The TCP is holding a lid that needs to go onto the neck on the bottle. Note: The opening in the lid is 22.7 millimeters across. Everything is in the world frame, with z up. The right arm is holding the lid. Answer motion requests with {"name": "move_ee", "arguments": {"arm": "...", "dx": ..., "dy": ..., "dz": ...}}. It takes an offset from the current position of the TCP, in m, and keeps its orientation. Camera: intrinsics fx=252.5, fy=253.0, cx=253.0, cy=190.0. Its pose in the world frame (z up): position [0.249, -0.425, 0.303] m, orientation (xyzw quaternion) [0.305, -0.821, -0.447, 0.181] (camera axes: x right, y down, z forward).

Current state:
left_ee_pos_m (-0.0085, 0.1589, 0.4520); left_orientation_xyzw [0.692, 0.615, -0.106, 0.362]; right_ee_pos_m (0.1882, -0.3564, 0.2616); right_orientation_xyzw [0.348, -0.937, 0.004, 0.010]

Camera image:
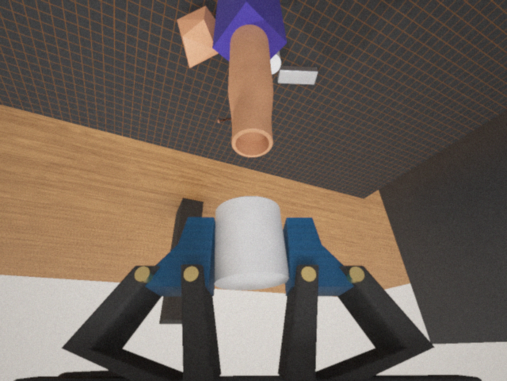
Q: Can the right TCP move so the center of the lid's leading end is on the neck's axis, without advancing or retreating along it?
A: {"name": "move_ee", "arguments": {"arm": "right", "dx": -0.0071, "dy": 0.0039, "dz": 0.0000}}
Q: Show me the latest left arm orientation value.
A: [0.692, 0.615, -0.106, 0.362]
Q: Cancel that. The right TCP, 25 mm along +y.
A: {"name": "move_ee", "arguments": {"arm": "right", "dx": 0.0000, "dy": 0.0250, "dz": 0.0000}}
